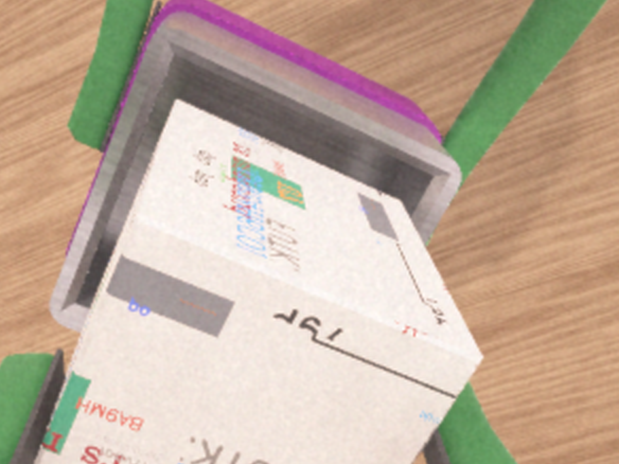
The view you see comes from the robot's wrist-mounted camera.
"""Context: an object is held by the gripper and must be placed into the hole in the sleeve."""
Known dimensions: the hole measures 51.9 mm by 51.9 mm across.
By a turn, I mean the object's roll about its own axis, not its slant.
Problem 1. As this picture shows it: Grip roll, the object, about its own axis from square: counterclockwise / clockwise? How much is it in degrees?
clockwise, 23°
